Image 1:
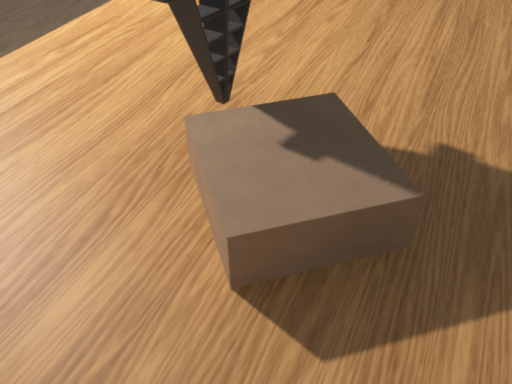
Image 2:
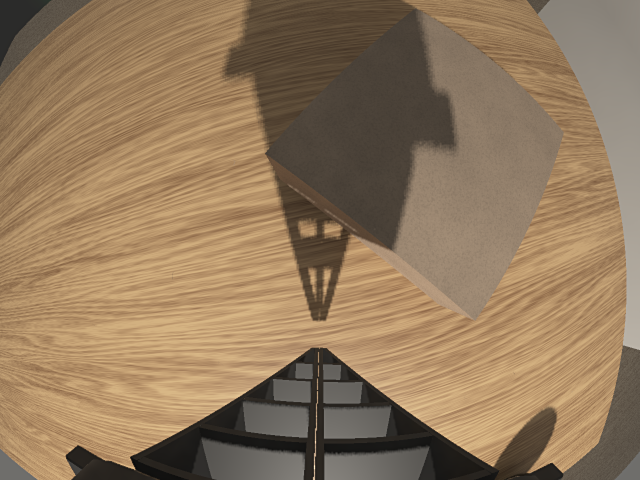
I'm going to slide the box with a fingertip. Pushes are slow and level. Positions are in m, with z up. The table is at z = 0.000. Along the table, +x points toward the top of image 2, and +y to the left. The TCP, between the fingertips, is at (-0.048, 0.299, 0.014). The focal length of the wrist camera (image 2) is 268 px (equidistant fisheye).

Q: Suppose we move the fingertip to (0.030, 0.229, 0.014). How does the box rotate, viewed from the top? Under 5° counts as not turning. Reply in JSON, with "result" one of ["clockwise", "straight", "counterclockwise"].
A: {"result": "counterclockwise"}

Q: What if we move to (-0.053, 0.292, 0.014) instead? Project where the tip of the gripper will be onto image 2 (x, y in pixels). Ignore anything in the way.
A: (333, 362)
